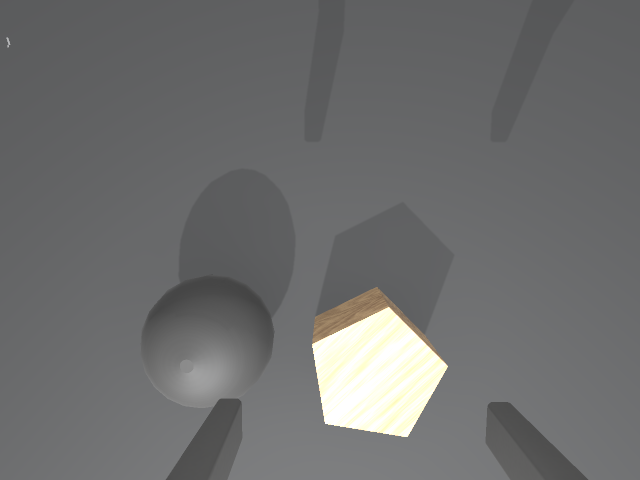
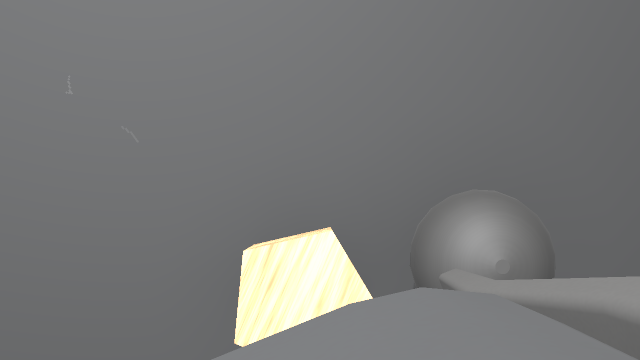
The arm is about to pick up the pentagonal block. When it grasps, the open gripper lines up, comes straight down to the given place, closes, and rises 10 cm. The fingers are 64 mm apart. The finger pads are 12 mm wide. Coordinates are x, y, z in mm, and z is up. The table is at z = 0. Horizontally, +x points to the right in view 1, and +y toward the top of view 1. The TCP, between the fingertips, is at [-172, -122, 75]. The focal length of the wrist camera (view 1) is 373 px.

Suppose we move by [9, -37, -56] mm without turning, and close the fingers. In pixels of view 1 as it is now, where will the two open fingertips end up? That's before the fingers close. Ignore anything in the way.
[295, 427] and [447, 429]

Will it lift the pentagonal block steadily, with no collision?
No.

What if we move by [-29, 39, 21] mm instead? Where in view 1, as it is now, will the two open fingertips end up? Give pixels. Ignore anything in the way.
[68, 294] and [392, 297]

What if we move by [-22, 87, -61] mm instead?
[217, 127] and [376, 127]
